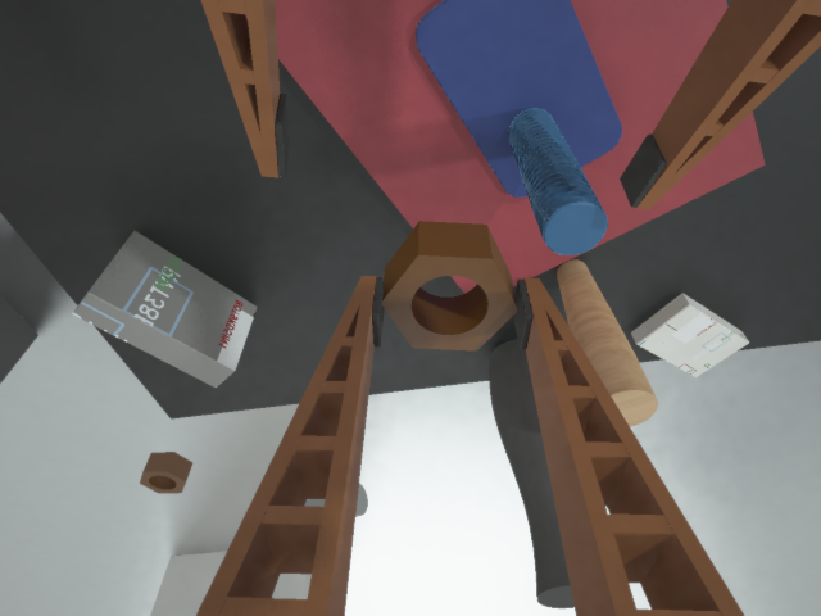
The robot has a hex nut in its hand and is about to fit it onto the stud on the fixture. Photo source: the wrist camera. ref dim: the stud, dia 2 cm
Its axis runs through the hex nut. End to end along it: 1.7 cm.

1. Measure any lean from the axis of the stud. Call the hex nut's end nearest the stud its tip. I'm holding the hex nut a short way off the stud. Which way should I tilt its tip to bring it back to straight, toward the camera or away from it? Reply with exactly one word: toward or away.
toward
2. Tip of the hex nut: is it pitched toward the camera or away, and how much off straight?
Away, 2°
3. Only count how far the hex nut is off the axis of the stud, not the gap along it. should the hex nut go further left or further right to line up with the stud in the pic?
further right
